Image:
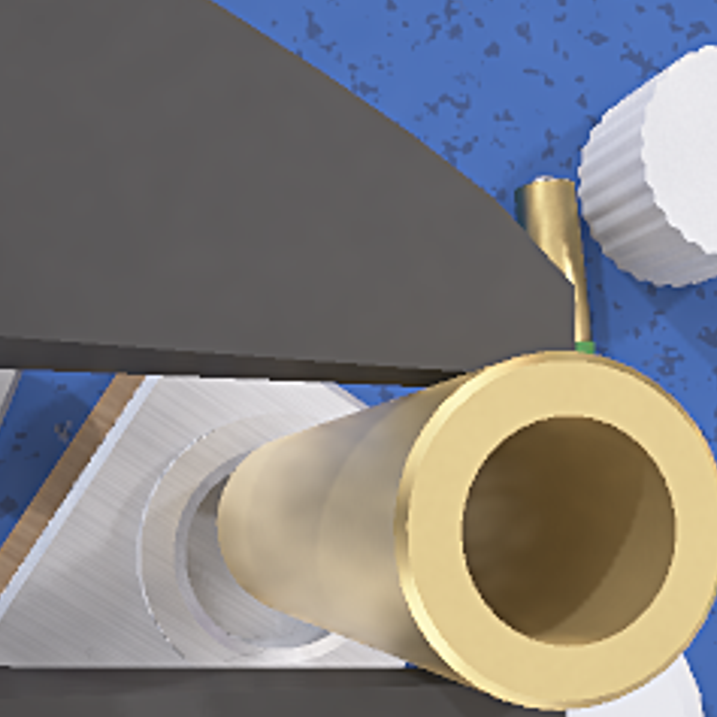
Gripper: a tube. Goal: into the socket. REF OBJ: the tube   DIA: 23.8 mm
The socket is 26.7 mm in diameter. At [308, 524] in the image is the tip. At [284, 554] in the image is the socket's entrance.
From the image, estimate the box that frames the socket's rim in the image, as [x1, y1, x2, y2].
[187, 458, 377, 649]

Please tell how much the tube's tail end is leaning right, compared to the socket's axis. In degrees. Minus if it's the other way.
0

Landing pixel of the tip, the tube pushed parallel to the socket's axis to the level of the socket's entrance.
[293, 524]

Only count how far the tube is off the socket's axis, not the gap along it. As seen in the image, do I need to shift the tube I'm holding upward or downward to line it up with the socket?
downward

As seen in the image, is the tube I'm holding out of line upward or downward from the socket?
upward

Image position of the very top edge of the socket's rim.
[284, 458]

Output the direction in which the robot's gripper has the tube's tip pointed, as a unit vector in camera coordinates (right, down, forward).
[-0.30, -0.02, 0.96]
